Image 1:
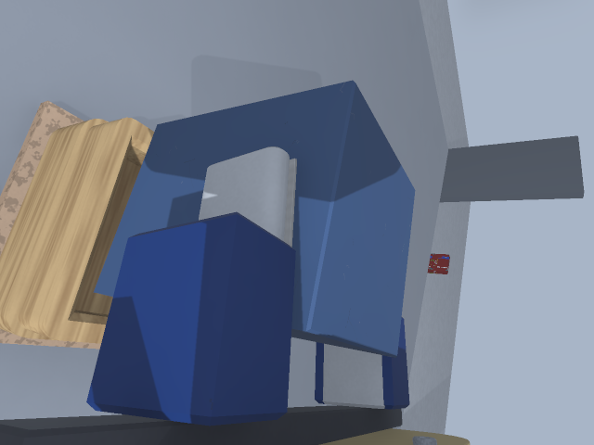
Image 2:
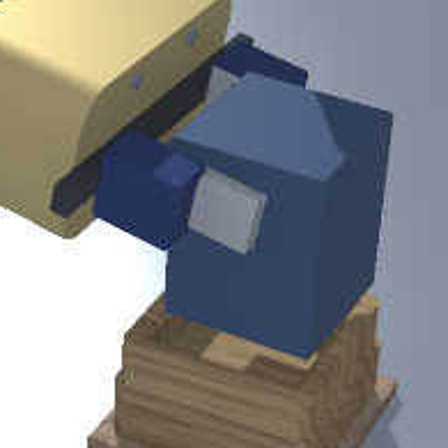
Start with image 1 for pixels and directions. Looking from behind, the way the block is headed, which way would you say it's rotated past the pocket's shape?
Clockwise.
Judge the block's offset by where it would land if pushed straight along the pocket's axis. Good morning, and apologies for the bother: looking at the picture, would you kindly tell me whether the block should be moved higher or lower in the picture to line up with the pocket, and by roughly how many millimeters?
Lower, by 4.8 mm
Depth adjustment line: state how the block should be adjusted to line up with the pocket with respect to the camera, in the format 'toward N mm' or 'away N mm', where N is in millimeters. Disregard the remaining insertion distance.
away 0.9 mm
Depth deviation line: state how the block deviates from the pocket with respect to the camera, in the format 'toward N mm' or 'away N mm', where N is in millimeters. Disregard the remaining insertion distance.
toward 0.9 mm
